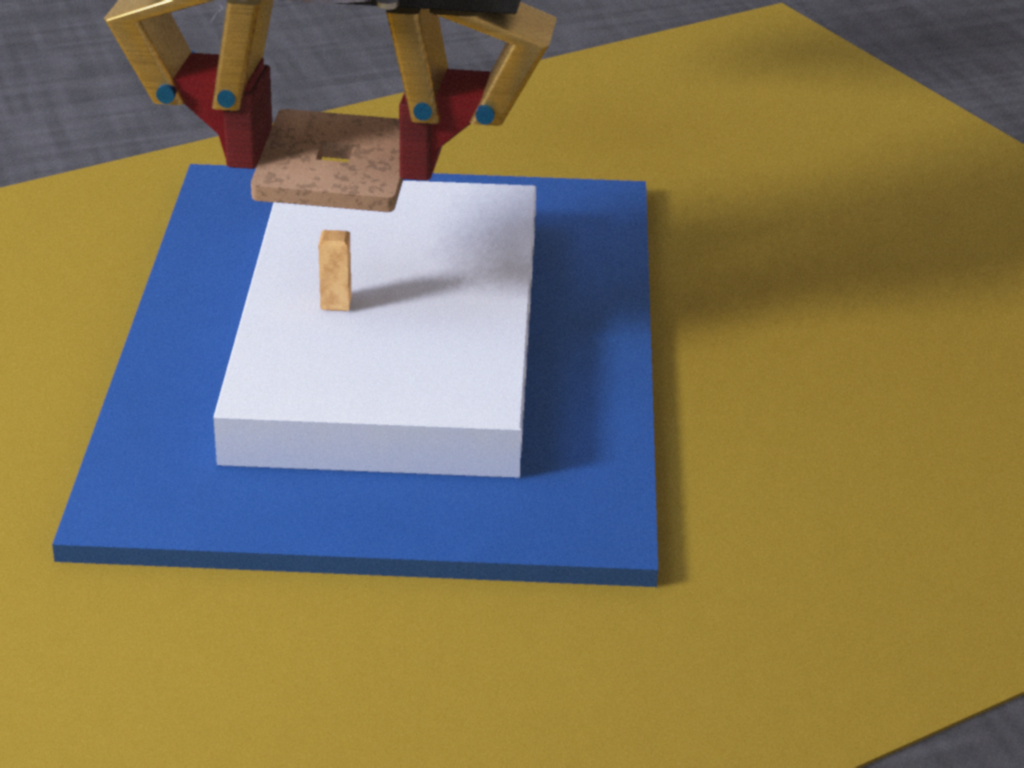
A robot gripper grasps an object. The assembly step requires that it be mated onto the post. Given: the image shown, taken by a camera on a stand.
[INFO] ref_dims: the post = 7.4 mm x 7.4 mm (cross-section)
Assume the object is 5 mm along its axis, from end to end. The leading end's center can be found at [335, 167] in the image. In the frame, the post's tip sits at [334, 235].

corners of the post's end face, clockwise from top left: [324, 229], [346, 230], [343, 241], [321, 240]
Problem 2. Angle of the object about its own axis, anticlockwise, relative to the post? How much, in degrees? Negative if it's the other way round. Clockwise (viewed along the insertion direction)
-4
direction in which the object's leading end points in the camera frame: [-0.02, 0.77, 0.64]
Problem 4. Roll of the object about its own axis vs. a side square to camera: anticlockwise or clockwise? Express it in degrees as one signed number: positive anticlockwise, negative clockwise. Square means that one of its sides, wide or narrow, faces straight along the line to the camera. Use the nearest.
-12
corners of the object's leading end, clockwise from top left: [280, 123], [416, 135], [394, 213], [250, 201]
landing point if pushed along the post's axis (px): [337, 226]
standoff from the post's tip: 16.9 mm
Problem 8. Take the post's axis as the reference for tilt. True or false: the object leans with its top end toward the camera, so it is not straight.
True
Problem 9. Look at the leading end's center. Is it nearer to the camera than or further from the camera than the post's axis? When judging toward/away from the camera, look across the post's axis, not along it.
further
